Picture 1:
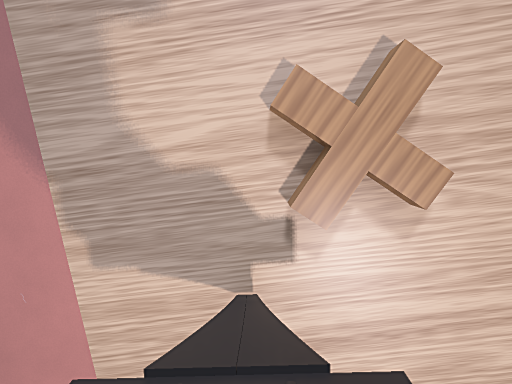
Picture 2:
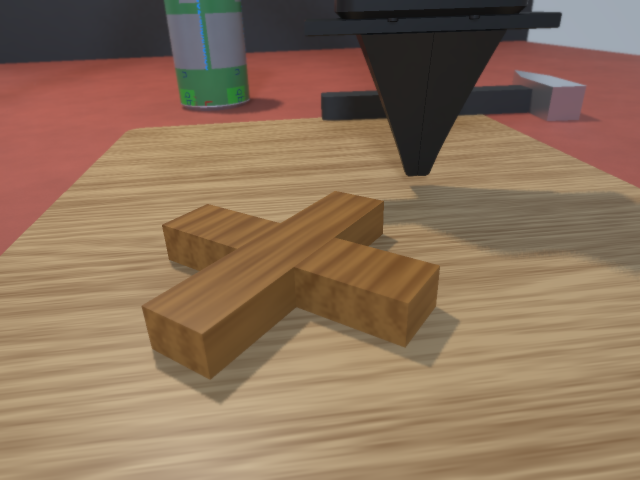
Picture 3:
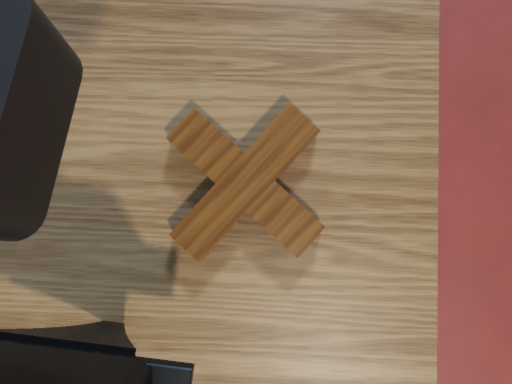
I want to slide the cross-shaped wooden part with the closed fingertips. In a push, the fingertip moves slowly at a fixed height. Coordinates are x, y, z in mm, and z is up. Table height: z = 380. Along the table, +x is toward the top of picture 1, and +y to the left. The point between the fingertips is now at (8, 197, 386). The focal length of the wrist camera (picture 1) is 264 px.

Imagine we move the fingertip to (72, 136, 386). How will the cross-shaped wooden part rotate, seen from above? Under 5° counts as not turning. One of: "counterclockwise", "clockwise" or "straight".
counterclockwise

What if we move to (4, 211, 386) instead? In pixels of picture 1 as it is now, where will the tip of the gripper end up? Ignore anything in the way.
(223, 304)

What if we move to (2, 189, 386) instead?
(261, 306)

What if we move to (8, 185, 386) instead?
(268, 297)
